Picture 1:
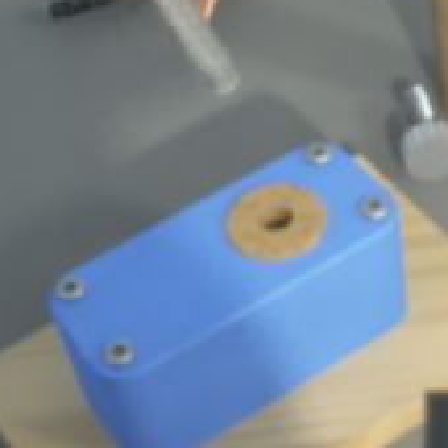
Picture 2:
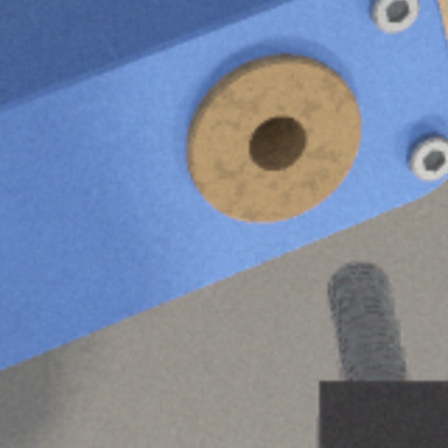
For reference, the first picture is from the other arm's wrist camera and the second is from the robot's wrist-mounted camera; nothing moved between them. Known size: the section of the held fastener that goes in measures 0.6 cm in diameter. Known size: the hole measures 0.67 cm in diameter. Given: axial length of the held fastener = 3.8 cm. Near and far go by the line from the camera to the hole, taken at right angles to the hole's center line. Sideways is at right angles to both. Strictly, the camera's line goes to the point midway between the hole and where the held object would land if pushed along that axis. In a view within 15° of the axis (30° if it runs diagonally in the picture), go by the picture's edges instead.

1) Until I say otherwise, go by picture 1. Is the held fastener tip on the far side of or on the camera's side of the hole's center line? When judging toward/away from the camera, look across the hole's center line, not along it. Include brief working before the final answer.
Picture 1: tip at (225, 82), hole at (275, 218)
Picture 2: tip at (358, 287), hole at (277, 143)
Let g be the gap along the axis, d the offset away from picture 1's camera, and s the offset to the right in picture 1
s ≈ -4.1 mm
In picture 1 it looks 25.4 mm out along the axis: 0.7 g + 0.71 d + 0.01 s = 25.4
In picture 2 it looks 14.9 mm out along the axis: 0.55 g - 0.63 d + 0.55 s = 14.9
Solving: g = 33.9 mm, d = 2.4 mm
So: far side
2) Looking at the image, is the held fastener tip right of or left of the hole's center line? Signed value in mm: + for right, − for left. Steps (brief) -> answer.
Tip at (225, 82), hole at (275, 218)
Gap along the axis ≈ 34.1 mm
Pushed straight in, it lands at (253, 214)
Its miss has a component of 20.8 px left
Scale that way ≈ 5.11 px/mm
Offset = 20.8 / 5.11 = 4.1 mm
So: -4.1
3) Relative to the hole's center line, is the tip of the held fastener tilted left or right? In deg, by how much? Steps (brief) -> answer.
Tip at (225, 82)
10 mm back along its center line: (201, 43)
If it were straight, that would be at (216, 38)
The difference has a component of 15.2 px left
At about 5.81 px/mm, that's 15.2 / 5.81 = 2.6 mm
Its rear end leans asin(2.6 / 10) = 15° that way, so its tip points right
So: right, 15 degrees
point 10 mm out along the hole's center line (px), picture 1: (268, 182)
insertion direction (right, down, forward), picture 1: [0.08, 0.65, 0.76]
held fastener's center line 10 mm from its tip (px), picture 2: (369, 349)
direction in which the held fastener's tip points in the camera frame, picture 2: [-0.04, -0.35, 0.94]
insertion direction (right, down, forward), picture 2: [-0.31, -0.34, 0.89]
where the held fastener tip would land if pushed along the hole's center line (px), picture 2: (245, 124)
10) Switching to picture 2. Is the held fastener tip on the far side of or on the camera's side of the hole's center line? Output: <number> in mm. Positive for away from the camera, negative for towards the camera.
-4.4
